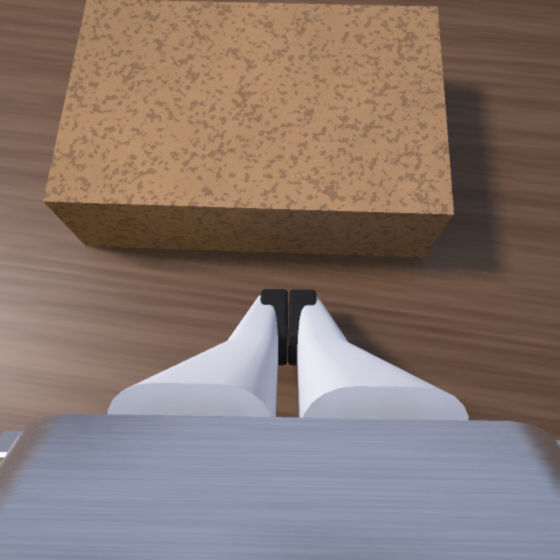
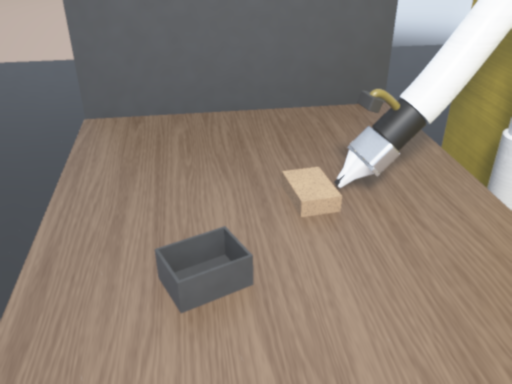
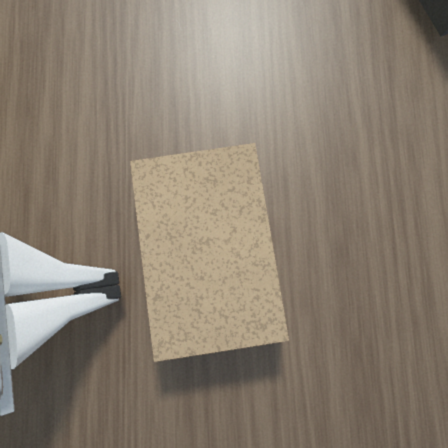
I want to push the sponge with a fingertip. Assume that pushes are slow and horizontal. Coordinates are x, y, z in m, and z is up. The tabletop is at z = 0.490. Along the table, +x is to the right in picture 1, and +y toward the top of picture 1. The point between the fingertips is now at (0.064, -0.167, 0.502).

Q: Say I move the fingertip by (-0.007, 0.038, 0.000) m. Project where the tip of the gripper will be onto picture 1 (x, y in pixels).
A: (264, 186)

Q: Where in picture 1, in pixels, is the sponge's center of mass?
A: (257, 129)

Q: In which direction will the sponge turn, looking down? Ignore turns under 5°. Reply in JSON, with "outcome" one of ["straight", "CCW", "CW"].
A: {"outcome": "straight"}

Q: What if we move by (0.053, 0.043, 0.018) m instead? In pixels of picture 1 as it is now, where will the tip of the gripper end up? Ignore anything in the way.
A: (479, 136)

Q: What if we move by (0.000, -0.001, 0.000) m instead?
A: (288, 306)

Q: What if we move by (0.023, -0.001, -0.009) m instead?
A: (363, 316)

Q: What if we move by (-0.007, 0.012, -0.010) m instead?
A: (266, 276)

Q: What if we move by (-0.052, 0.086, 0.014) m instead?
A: (123, 29)

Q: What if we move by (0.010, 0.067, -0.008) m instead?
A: (315, 122)
